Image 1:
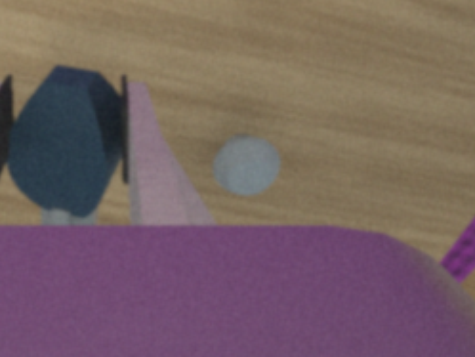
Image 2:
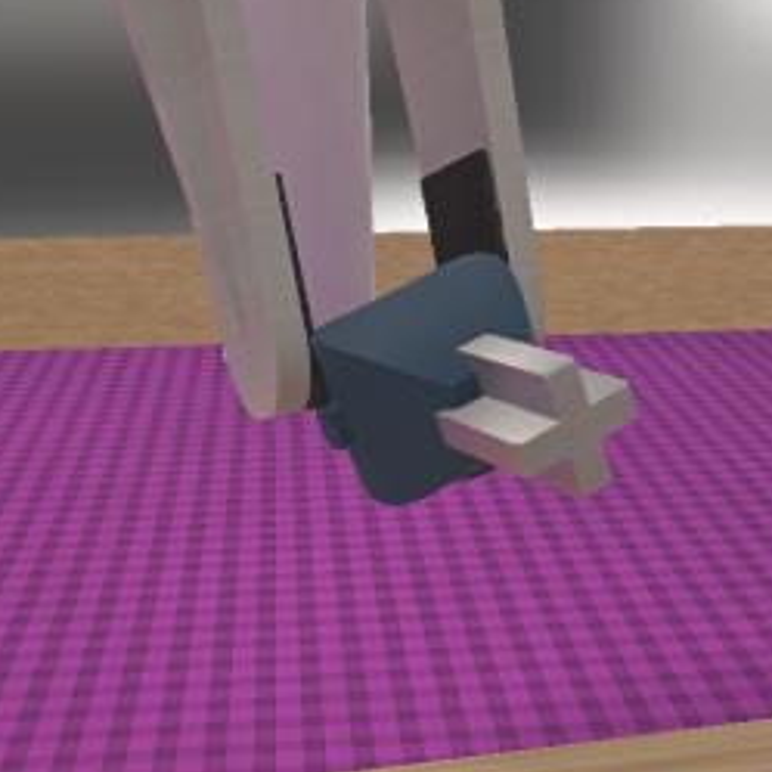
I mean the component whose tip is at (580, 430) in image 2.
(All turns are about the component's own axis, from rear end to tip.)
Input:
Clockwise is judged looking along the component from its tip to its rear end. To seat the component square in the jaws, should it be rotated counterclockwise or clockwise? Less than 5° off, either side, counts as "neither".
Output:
clockwise
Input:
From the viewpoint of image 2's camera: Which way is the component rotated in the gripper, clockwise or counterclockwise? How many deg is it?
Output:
16° counterclockwise
